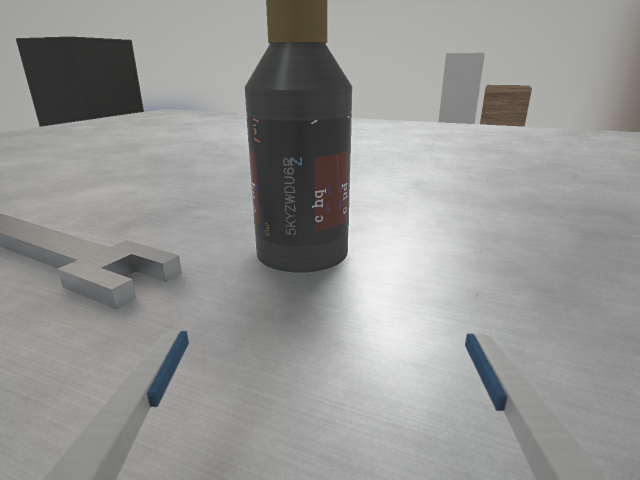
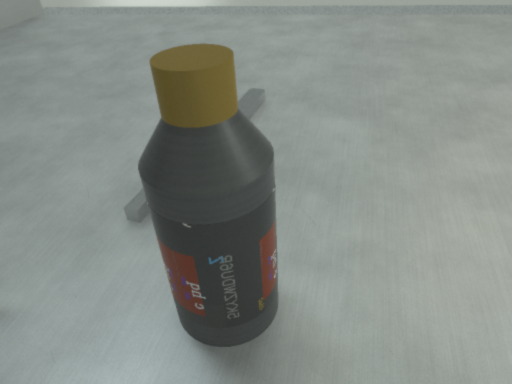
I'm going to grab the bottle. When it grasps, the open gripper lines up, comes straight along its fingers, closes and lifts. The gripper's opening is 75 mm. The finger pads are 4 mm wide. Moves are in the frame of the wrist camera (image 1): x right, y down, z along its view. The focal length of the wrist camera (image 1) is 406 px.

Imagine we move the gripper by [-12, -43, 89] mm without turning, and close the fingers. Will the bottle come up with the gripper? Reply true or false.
false

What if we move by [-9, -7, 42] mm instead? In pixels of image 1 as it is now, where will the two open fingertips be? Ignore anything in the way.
[201, 292] and [401, 293]
